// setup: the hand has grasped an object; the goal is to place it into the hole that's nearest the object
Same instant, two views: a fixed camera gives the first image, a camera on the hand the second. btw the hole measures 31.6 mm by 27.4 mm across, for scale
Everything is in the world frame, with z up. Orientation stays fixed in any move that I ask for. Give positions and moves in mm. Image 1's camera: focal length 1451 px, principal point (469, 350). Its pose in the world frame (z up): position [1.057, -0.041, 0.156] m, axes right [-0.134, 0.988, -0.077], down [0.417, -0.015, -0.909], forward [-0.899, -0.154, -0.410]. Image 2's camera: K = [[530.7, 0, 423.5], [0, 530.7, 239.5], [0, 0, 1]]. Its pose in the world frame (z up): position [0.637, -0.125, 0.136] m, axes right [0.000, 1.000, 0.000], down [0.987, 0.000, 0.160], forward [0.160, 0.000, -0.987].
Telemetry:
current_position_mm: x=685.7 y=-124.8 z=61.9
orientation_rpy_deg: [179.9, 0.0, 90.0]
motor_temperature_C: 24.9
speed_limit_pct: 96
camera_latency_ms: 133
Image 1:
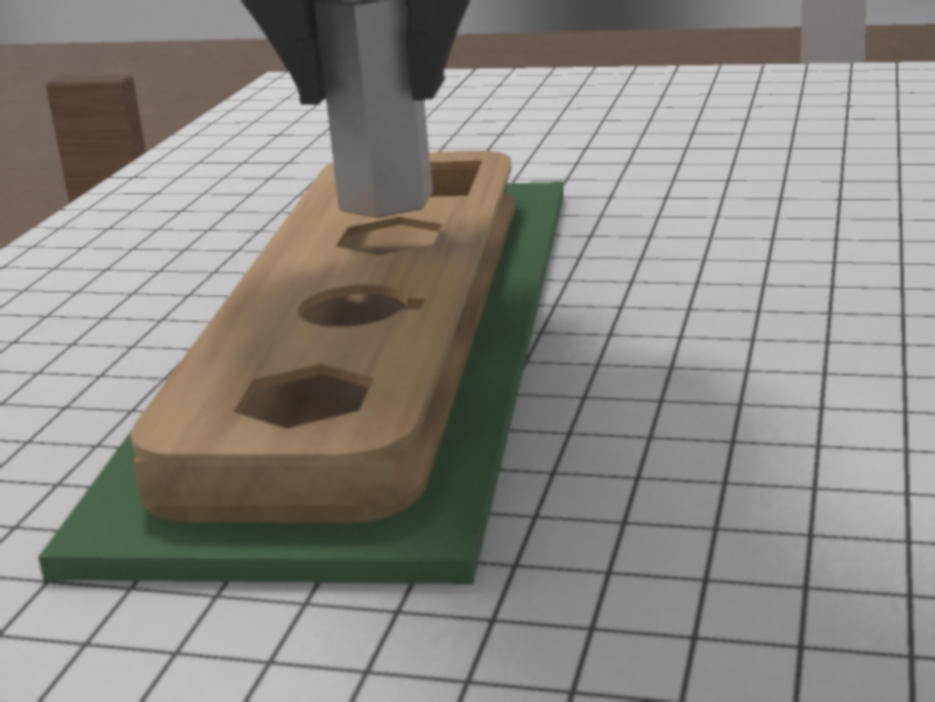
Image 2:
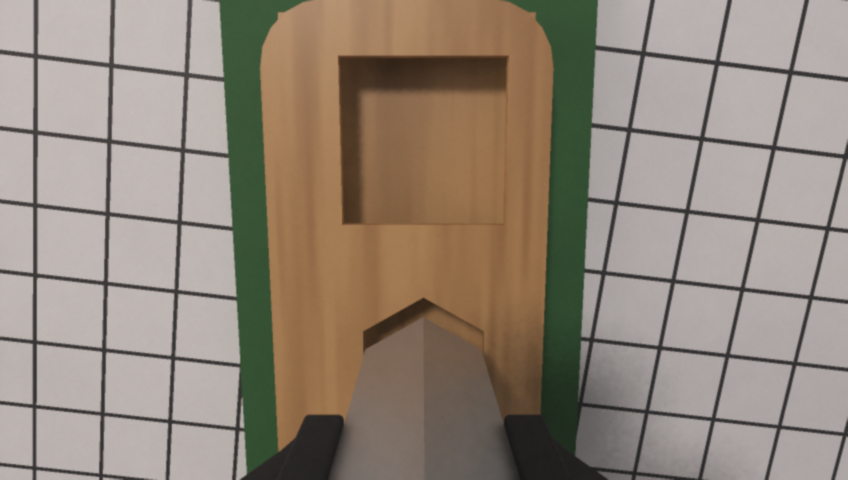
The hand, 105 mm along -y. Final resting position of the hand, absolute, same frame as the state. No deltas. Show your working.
Now at x=685.7 y=-124.8 z=61.9
Move by x=0.0 y=-105.0 z=0.0
x: 685.7 + 0.0 = 685.7
y: -124.8 - 105.0 = -229.8
z: 61.9 + 0.0 = 61.9
Answer: x=685.7 y=-229.8 z=61.9
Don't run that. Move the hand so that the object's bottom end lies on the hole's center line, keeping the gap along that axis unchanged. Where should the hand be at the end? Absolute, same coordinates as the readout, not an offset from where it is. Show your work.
Now at x=685.7 y=-124.8 z=61.9
Move by x=0.6 y=0.0 z=0.0
x: 685.7 + 0.6 = 686.3
y: -124.8 + 0.0 = -124.8
z: 61.9 + 0.0 = 61.9
Answer: x=686.3 y=-124.8 z=61.9
